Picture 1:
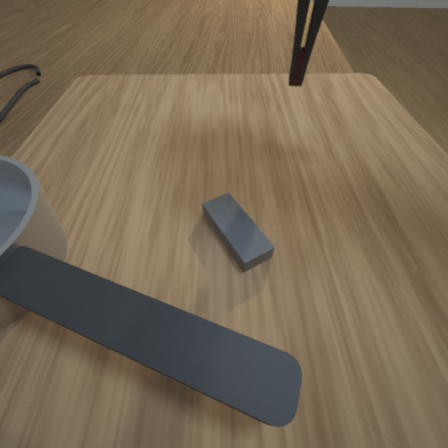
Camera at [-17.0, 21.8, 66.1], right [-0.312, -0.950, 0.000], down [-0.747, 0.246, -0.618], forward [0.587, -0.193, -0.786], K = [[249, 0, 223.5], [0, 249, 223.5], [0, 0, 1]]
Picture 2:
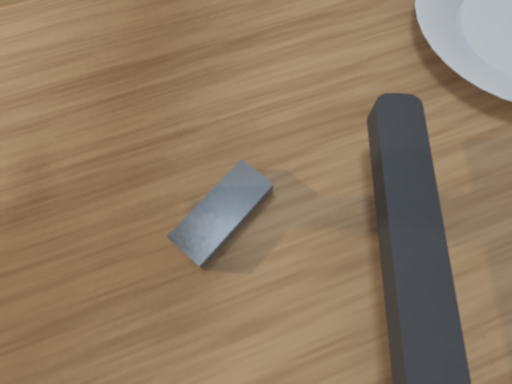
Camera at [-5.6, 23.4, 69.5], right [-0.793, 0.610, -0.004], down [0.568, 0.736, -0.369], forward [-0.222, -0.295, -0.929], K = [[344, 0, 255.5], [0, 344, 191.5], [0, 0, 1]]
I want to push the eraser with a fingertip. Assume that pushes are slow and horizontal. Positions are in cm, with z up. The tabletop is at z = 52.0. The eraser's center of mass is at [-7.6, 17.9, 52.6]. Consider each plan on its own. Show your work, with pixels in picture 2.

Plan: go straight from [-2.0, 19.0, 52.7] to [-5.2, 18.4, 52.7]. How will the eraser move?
Center of mass: [222, 213]
Path: [141, 300] to [188, 248]
The line of the push goes through the center of mass.
That leaves almost no lever to turn it.
Answer: It slides along with almost no turn.

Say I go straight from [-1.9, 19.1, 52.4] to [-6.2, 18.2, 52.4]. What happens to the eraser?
Center of mass: [222, 213]
Path: [140, 302] to [204, 234]
The line of the push goes through the center of mass.
That leaves almost no lever to turn it.
Answer: It slides along with almost no turn.
